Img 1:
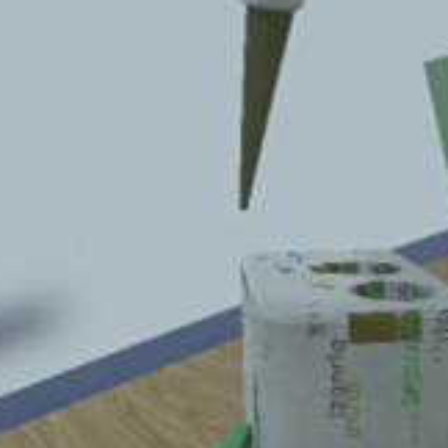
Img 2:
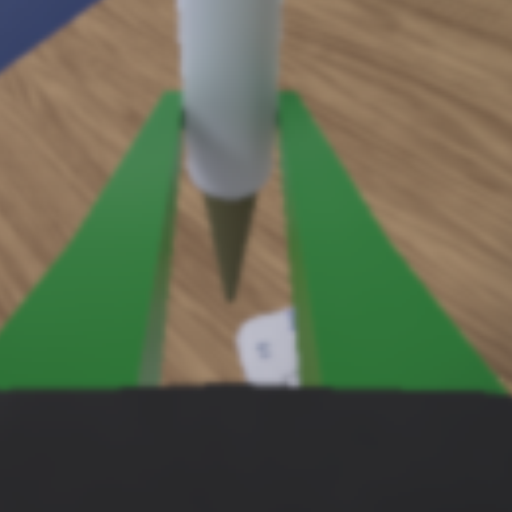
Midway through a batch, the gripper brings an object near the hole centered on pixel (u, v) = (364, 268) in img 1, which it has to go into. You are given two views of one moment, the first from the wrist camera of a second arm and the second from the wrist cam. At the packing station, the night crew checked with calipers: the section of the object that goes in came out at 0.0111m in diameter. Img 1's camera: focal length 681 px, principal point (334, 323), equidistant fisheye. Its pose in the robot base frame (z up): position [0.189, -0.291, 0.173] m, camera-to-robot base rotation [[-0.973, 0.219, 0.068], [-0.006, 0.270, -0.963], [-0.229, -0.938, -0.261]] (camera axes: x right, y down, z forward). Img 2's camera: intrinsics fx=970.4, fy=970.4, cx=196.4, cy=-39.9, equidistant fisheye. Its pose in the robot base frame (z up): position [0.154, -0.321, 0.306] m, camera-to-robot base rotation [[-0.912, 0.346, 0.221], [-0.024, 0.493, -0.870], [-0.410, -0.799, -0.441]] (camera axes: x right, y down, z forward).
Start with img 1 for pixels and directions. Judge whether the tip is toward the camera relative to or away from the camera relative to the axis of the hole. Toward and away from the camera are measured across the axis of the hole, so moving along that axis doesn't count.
Away
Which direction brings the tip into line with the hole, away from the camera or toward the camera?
Toward
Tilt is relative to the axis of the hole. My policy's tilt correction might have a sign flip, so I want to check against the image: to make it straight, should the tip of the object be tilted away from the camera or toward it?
The tip should be tilted toward the camera.
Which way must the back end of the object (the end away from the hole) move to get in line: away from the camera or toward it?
Away from the camera
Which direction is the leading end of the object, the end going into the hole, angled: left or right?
left
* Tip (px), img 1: (243, 209)
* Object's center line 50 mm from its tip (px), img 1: (271, 4)
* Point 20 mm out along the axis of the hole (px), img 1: (365, 177)
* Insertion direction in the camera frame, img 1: [-0.01, 0.96, 0.27]
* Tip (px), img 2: (230, 297)
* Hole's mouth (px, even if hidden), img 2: (379, 376)
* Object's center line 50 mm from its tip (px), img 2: (230, 163)
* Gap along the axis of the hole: 11.2 mm
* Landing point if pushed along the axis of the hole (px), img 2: (238, 330)
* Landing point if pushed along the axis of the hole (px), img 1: (244, 254)
